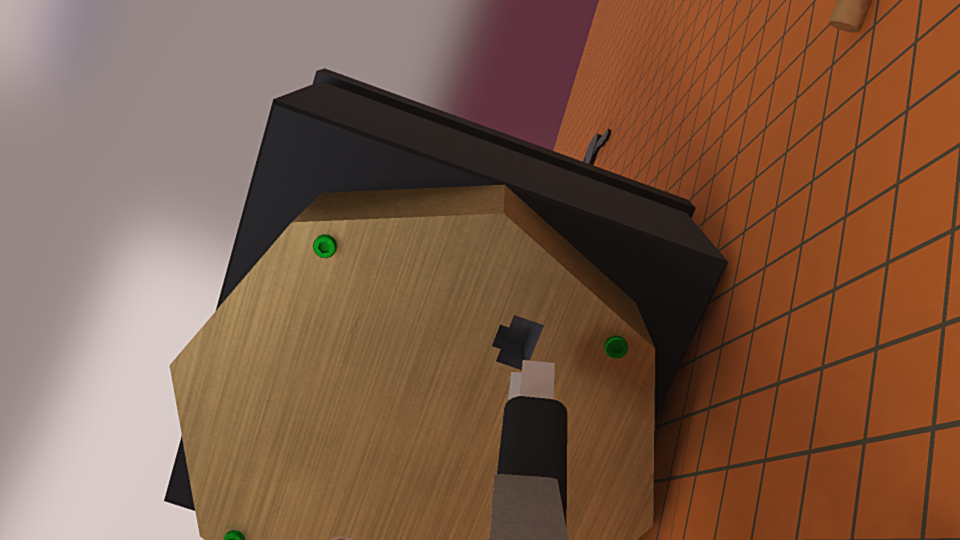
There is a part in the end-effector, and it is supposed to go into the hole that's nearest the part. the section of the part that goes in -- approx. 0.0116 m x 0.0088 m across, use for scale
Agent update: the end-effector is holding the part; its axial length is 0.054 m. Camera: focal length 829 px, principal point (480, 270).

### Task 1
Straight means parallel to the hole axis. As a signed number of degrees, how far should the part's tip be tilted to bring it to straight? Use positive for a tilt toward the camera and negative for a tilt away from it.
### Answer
-12.2°

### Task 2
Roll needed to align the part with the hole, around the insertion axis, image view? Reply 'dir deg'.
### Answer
cw 15.9

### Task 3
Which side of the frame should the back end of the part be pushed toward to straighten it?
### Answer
Right

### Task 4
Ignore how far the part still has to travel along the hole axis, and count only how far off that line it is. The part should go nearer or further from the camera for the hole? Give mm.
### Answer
Nearer, 1 mm.

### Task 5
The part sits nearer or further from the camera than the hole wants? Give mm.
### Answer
Further, 1 mm.

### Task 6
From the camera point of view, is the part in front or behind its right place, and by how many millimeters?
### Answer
Behind, 1 mm

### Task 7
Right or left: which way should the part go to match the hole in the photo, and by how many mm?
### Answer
Left, 3 mm
